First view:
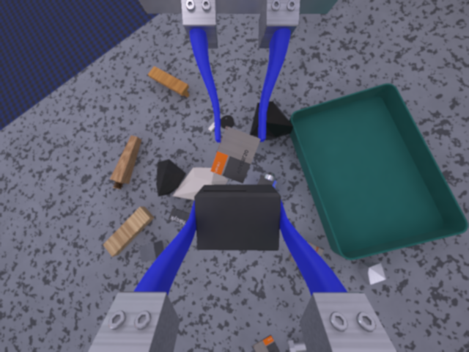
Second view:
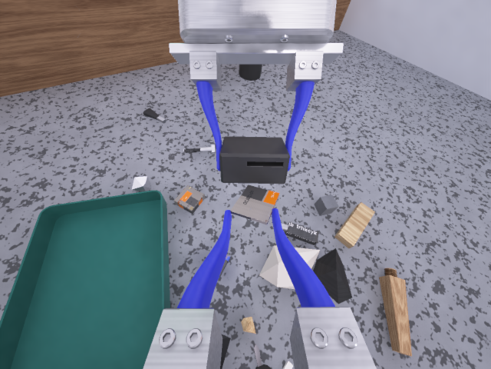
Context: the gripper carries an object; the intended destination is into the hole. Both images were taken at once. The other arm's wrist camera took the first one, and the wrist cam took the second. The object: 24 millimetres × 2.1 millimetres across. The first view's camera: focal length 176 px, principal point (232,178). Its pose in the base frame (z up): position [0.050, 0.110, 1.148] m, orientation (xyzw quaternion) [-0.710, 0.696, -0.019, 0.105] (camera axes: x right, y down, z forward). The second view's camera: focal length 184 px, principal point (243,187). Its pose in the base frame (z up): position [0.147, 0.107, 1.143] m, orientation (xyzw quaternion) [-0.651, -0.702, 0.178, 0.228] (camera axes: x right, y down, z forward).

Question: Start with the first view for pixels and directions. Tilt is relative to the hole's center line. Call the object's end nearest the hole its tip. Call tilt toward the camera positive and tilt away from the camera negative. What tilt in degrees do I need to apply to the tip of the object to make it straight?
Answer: +3°
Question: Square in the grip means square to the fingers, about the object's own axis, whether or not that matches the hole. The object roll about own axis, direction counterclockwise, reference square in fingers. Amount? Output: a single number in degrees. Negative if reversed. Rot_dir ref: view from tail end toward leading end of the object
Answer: -6
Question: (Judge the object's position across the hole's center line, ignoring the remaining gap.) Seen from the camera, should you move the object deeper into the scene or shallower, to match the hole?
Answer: Shallower
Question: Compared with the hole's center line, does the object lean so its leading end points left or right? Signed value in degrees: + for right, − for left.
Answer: -21
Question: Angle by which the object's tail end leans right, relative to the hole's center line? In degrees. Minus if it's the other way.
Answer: 21
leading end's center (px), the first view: (226,177)
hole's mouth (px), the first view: (224,190)
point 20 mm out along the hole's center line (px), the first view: (223,156)
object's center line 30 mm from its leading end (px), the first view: (242,135)
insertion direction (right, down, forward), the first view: [0.01, 0.98, 0.20]
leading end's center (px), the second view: (263,189)
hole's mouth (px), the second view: (265,164)
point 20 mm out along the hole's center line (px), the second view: (267,179)
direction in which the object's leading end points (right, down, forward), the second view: [0.38, -0.52, 0.77]
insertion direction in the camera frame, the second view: [0.01, -0.58, 0.82]
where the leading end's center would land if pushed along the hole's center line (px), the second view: (262,186)
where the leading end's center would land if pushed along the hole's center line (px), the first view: (226,183)
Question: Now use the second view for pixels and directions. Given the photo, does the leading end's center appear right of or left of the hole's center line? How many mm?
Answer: left, 3.9 mm
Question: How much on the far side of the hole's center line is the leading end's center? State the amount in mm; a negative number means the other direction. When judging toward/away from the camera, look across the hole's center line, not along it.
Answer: 18.3
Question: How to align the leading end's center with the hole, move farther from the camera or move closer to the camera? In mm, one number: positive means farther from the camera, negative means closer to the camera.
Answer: -18.3
